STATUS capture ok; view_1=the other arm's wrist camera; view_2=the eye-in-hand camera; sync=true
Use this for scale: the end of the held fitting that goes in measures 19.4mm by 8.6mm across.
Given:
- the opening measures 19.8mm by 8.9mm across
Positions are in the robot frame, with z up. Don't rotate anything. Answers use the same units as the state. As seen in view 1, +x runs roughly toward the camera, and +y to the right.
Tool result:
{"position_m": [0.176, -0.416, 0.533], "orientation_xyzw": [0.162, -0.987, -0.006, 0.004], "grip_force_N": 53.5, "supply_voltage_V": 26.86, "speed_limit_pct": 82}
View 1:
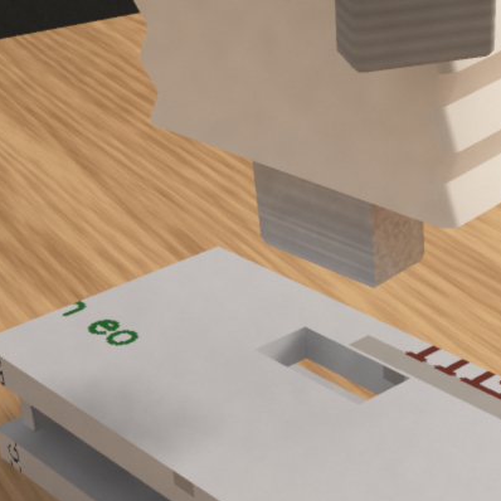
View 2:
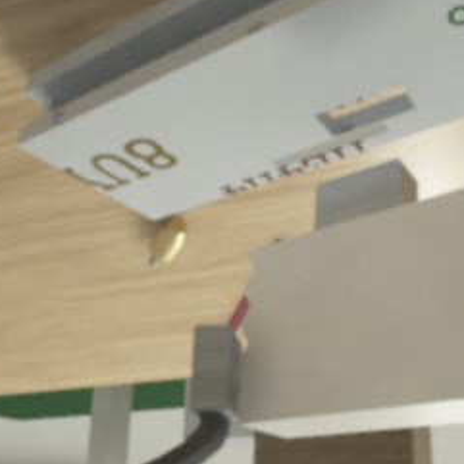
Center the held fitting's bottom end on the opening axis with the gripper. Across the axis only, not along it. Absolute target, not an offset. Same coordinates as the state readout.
[0.176, -0.418, 0.533]
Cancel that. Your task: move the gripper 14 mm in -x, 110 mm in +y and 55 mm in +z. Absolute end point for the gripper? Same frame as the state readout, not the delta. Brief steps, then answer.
Now at [0.176, -0.416, 0.533]
Move by [-0.014, 0.110, 0.055]
x: 0.176 - 0.014 = 0.162
y: -0.416 + 0.110 = -0.306
z: 0.533 + 0.055 = 0.588
=> [0.162, -0.306, 0.588]
